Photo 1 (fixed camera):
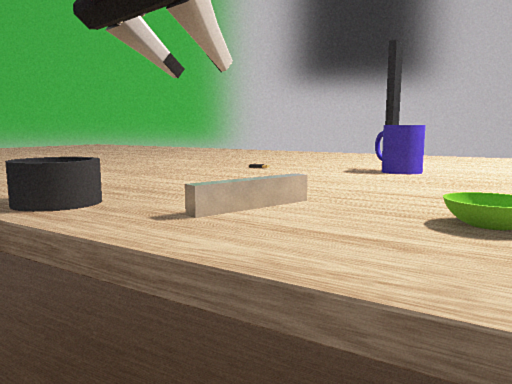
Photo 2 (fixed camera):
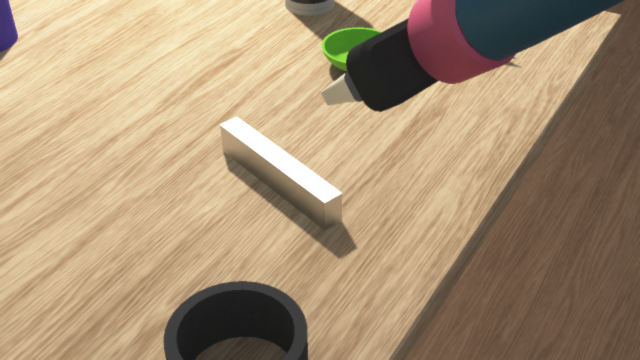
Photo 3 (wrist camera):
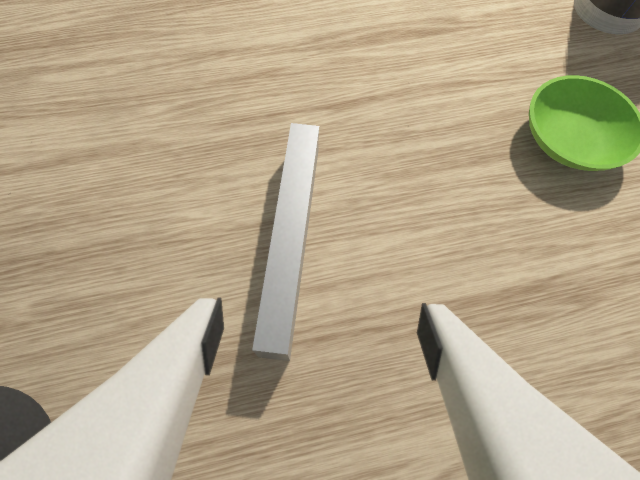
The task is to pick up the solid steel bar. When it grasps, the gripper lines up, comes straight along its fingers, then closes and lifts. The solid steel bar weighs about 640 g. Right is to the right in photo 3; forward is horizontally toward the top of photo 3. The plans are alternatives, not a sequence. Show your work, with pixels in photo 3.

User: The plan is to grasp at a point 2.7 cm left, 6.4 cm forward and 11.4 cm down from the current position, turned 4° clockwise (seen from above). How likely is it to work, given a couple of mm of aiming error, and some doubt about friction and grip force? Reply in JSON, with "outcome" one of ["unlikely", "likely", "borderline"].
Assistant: Open fingertips: [223, 247] and [319, 255]
Their height above the table: 1.6 cm
Way in: clear.
The fingers overlap it by 2.8 cm from their tips.
Width at the pads: 2.0 cm
Once gripped, the pads press on it head-on.
Weight: about 640 g
Center of mass: [290, 235]
The pads can hold that.
Answer: {"outcome": "likely"}

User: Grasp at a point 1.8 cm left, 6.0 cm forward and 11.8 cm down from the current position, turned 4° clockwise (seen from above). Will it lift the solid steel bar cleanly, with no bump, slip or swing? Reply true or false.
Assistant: Open fingertips: [238, 255] and [334, 263]
Their height above the table: 1.3 cm
Way in: clear.
The fingers overlap it by 3.4 cm from their tips.
Width at the pads: 1.8 cm
Once gripped, the pads press on it head-on.
Weight: about 640 g
Center of mass: [290, 235]
The pads can hold that.
Answer: true
